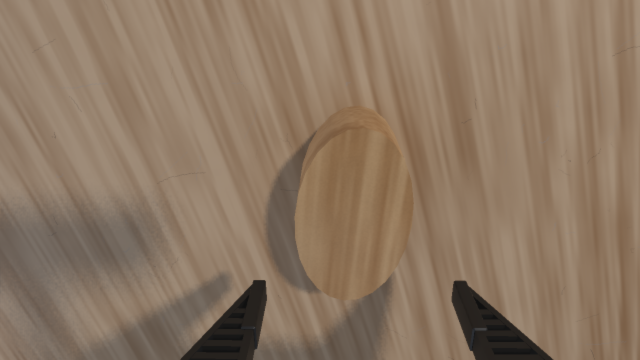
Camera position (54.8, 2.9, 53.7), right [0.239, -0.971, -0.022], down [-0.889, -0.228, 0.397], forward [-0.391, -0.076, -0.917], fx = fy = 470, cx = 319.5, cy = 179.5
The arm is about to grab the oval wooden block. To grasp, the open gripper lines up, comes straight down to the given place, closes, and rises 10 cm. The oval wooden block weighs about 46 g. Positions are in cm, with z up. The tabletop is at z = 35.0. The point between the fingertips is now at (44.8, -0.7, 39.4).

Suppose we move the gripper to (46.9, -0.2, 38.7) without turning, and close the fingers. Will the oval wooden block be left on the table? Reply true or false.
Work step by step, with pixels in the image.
Open fingertips: (265, 227) and (453, 228)
Their height above the table: 3.7 cm
Way in: clear.
Between the pads: nothing. They close 0.6 cm short of it.
Answer: true

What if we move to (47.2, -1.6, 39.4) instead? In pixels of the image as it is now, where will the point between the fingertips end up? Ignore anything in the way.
(401, 240)

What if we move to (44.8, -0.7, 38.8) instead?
(357, 279)

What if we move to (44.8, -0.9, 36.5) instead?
(359, 249)

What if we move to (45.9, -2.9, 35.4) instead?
(407, 225)

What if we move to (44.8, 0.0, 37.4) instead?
(338, 255)
